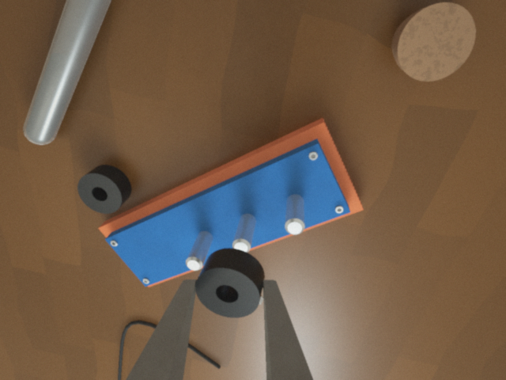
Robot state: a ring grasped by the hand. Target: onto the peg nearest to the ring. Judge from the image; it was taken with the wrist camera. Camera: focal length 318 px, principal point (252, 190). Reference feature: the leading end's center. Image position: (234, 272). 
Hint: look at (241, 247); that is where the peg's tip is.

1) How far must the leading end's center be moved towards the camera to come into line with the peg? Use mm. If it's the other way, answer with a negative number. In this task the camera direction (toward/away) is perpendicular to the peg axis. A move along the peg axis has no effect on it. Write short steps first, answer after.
Leading end at (234, 272), peg at (241, 247)
Gap along the axis ≈ 21.7 mm
Pushed straight on, it lands at (241, 247)
Its miss has a component of 0.7 px closer to the camera
Scale that way ≈ 1.33 px/mm
Offset = 0.7 / 1.33 = 0.5 mm
So: -0.5

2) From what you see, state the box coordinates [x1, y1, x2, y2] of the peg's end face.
[234, 242, 247, 253]

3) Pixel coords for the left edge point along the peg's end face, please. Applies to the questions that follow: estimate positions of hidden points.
(234, 246)

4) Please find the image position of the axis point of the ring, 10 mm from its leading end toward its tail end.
(229, 286)

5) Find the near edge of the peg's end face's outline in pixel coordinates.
(242, 242)

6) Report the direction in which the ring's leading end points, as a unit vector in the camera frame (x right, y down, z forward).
[0.19, -0.45, 0.87]

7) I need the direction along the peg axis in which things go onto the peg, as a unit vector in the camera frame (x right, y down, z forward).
[0.13, -0.46, 0.88]

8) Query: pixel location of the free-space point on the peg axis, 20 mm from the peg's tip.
(235, 271)
